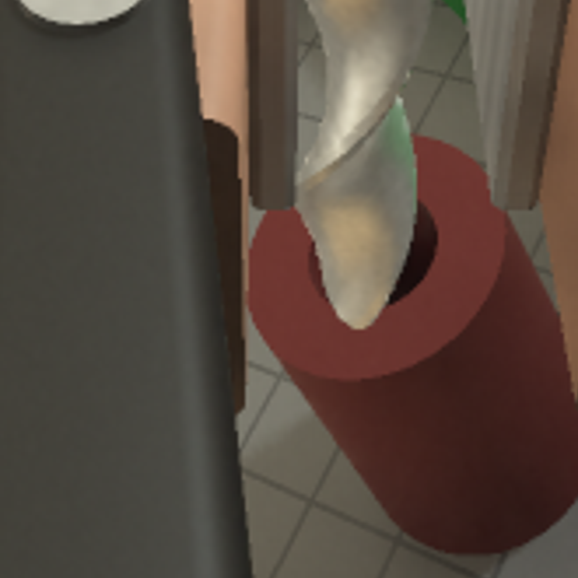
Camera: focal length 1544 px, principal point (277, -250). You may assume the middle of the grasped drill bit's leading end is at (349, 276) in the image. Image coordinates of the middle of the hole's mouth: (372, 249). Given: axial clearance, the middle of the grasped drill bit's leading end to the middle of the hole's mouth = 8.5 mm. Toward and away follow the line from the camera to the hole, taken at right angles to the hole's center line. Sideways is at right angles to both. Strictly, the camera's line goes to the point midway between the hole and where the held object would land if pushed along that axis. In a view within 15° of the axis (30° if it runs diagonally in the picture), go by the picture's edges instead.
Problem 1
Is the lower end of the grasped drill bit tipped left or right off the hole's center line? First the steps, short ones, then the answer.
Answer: Lower end at (349, 276)
20 mm back along its center line: (358, 86)
If it were straight, that would be at (241, 103)
The difference has a component of 107.6 px right
At about 15.85 px/mm, that's 107.6 / 15.85 = 6.8 mm
Its top leans asin(6.8 / 20) = 20° that way, so its lower end points left
Final answer: left
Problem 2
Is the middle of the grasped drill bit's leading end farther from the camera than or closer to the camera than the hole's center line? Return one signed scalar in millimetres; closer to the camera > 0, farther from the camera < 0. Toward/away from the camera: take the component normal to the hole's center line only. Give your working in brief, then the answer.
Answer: Lower end at (349, 276), hole at (372, 249)
Gap along the axis ≈ 8.5 mm
Pushed straight in, it lands at (389, 340)
Its miss has a component of 85.1 px closer to the camera
Scale that way ≈ 11.01 px/mm
Offset = 85.1 / 11.01 = 7.7 mm
Final answer: 7.7
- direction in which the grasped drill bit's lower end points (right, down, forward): [0.00, 0.80, 0.60]
